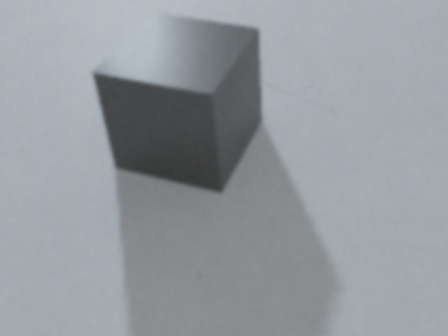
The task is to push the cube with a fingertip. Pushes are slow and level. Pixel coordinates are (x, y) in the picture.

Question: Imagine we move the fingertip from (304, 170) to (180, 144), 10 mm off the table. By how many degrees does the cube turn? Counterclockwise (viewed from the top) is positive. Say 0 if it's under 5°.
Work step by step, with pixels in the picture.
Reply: In the picture, it goes mostly left.
The center of mass is at (186, 98). Projected to the push's height, it's at (188, 119).
The push's line passes below the center of mass.
Pushing left, below the center of mass, turns it clockwise.
Answer: -32
